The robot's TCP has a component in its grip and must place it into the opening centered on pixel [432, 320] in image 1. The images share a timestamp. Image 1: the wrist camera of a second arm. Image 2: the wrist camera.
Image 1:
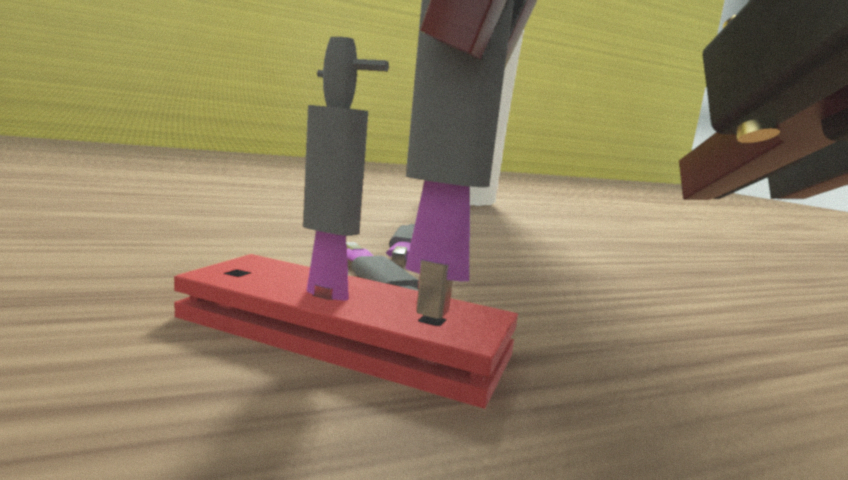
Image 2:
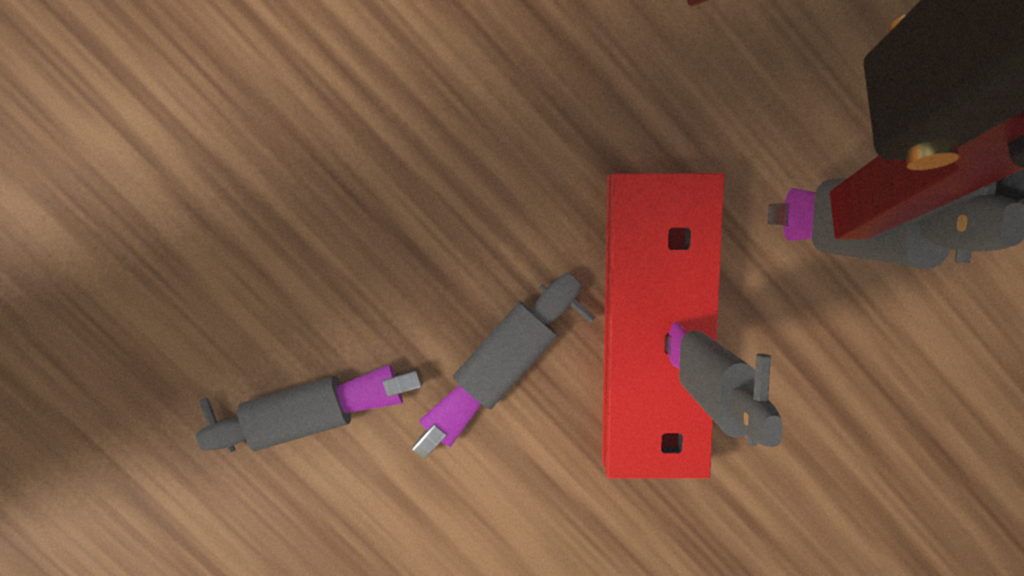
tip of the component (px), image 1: (432, 311)
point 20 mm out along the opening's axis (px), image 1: (440, 243)
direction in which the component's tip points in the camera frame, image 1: [-0.10, 0.97, 0.22]
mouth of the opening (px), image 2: (679, 238)
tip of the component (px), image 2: (777, 213)
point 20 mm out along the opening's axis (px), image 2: (701, 243)
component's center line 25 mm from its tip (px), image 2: (827, 216)
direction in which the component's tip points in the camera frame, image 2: [0.01, -0.15, 0.99]
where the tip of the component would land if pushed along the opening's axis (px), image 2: (760, 213)
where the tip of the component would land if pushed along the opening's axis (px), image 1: (426, 364)
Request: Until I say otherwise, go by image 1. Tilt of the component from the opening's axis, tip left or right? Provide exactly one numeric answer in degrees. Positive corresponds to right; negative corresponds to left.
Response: 0
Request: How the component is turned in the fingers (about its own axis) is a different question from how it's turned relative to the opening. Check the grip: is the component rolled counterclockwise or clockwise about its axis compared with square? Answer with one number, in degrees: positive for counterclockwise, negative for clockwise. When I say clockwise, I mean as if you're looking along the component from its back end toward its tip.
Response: 0
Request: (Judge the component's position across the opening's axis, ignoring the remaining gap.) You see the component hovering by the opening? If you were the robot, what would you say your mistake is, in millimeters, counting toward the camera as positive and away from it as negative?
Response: +24 mm
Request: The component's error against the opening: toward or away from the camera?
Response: Toward
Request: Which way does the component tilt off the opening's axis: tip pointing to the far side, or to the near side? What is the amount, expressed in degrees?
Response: 0°
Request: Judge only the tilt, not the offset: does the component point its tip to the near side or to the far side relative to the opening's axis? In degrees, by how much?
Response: 0°
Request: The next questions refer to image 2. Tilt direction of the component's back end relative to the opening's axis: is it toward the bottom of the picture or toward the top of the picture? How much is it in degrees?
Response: 0°
